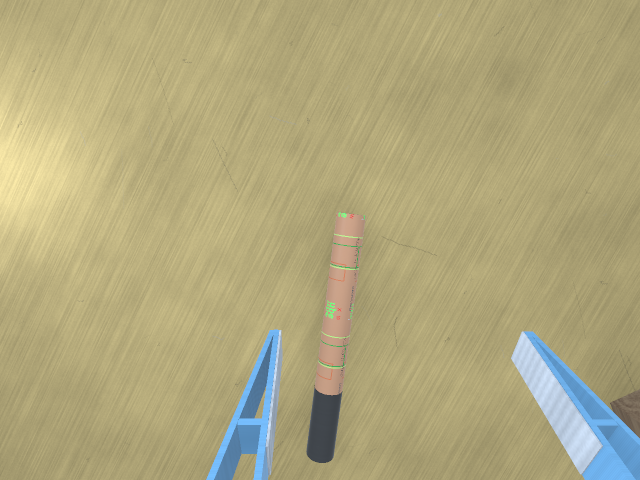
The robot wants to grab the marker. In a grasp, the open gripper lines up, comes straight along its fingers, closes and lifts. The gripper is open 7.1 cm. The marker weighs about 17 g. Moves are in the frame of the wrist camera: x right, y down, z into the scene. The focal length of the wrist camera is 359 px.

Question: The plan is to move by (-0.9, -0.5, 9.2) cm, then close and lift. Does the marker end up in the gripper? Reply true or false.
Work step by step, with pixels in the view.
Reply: Open fingertips: (282, 286) and (410, 287)
Their height above the table: 0.8 cm
Way in: clear.
The fingers overlap it by 1.1 cm from their tips.
Width at the pads: 1.6 cm
Once gripped, the pads press on it about 10° from head-on.
Weight: about 17 g
Center of mass: (335, 337)
The pads can hold that.
Answer: true

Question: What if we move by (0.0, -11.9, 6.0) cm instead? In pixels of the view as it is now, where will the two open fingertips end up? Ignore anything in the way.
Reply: (295, 51) and (446, 55)
